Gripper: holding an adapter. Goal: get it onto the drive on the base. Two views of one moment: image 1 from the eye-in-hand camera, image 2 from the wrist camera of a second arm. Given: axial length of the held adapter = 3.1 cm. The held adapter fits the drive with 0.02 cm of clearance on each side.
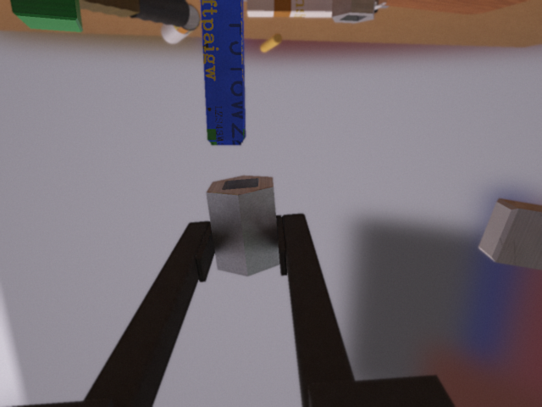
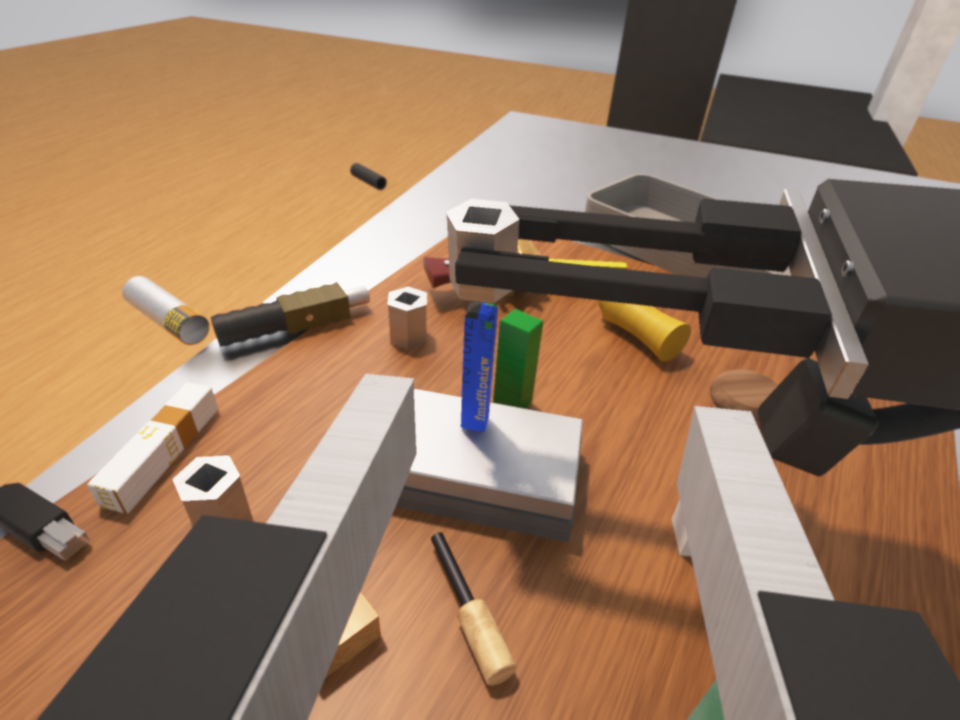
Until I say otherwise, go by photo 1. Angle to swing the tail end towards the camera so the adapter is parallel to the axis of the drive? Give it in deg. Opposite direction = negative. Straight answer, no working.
2
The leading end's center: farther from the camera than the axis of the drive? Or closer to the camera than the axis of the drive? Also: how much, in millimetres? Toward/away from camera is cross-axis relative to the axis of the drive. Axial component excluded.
1 mm closer
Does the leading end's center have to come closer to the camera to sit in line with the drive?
no
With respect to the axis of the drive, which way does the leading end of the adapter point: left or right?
left
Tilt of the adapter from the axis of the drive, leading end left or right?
left
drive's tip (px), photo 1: (227, 144)
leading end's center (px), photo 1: (241, 183)
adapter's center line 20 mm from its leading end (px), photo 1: (246, 233)
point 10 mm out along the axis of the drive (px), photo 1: (228, 171)
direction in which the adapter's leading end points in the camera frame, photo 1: [-0.08, -0.95, -0.30]
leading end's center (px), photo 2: (482, 284)
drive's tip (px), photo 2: (481, 308)
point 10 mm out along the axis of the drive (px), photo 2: (483, 288)
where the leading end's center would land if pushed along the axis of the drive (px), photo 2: (481, 313)
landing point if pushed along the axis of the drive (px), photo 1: (240, 144)
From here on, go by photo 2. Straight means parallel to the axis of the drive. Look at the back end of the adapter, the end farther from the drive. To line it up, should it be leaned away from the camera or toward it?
Away
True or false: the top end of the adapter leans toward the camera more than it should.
True
